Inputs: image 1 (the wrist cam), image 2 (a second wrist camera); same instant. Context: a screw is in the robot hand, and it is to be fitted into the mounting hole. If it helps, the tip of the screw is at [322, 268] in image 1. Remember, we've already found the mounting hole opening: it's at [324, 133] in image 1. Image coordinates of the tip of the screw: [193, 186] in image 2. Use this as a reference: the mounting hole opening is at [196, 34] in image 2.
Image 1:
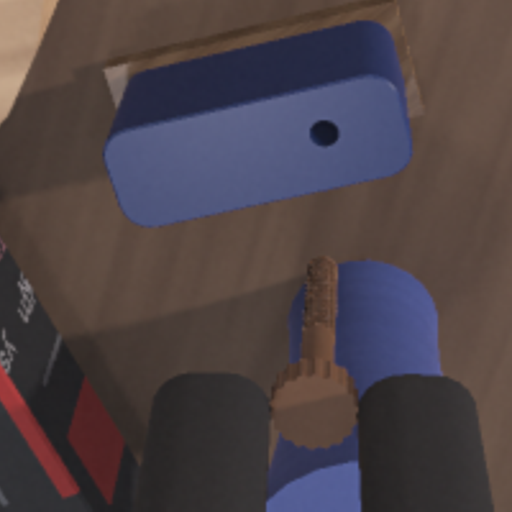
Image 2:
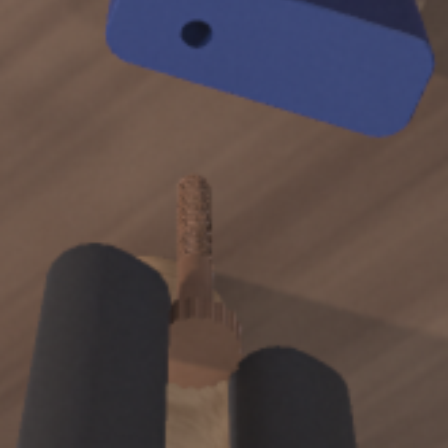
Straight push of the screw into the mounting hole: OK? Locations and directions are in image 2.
Yes. It's lined up and straight, so slide it straight in.
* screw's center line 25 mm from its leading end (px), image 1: [314, 403]
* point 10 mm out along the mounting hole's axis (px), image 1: [323, 166]
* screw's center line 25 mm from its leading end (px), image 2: [195, 343]
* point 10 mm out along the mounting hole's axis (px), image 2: [196, 69]
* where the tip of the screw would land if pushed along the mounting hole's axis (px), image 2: [194, 36]
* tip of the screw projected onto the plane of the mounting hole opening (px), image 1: [324, 130]
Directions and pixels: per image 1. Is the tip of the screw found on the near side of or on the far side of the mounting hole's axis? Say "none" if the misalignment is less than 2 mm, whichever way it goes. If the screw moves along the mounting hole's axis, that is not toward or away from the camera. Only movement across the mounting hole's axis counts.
none
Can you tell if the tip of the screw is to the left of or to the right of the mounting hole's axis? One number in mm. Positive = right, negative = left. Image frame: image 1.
0.0
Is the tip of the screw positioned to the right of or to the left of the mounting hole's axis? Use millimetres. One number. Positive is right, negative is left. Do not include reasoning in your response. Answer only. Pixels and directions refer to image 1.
0.0
